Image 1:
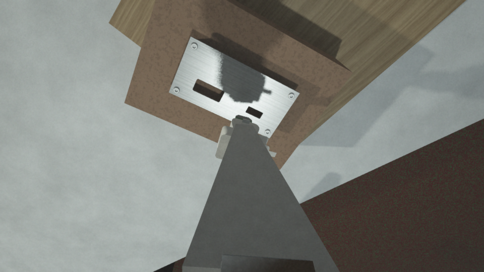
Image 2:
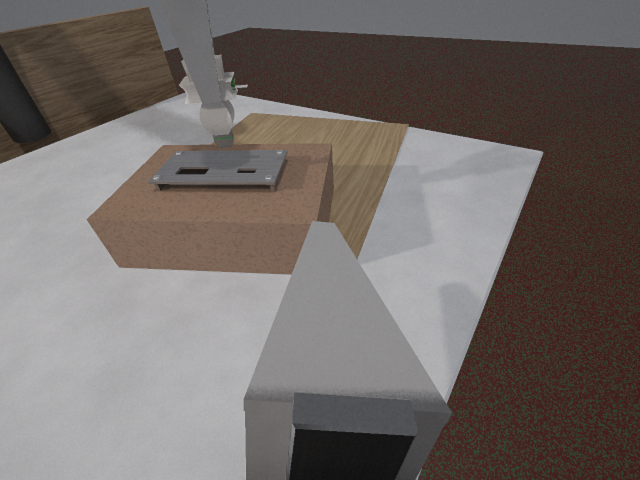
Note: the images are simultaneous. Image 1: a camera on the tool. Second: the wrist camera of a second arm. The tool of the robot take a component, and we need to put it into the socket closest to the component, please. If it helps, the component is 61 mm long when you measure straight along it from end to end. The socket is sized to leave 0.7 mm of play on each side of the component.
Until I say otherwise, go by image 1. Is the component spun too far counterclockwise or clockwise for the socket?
Counterclockwise
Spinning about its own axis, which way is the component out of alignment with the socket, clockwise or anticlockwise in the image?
It's out anticlockwise.
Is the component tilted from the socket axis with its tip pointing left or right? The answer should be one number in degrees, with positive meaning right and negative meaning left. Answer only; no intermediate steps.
1
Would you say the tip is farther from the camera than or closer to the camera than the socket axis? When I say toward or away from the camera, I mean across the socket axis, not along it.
closer
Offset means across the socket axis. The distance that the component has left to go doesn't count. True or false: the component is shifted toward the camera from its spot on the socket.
True
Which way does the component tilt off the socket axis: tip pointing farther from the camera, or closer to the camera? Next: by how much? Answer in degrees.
closer, 2°
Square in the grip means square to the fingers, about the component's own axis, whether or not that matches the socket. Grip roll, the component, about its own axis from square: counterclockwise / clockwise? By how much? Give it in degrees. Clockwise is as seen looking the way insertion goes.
clockwise, 11°
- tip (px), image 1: (243, 117)
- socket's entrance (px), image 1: (254, 112)
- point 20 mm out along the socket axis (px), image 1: (255, 122)
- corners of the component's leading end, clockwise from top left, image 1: (238, 114), (248, 117), (247, 121), (237, 118)
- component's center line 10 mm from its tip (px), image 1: (242, 123)
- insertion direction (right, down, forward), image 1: [0.01, -0.51, 0.86]
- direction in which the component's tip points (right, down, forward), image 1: [0.02, -0.54, 0.84]
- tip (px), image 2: (226, 146)
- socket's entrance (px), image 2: (246, 170)
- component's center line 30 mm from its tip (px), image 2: (215, 106)
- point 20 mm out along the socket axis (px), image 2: (241, 147)
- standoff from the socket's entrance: 21 mm
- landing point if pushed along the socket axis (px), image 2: (232, 170)
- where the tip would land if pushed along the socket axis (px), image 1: (243, 107)
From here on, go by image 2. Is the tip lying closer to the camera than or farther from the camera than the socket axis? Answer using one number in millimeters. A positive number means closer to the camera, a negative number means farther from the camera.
-4
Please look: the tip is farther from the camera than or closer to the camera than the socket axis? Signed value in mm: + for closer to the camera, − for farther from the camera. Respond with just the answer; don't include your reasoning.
-4
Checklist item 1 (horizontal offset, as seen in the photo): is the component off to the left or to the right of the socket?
Left
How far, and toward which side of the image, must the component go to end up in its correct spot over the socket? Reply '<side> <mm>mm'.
right 11mm
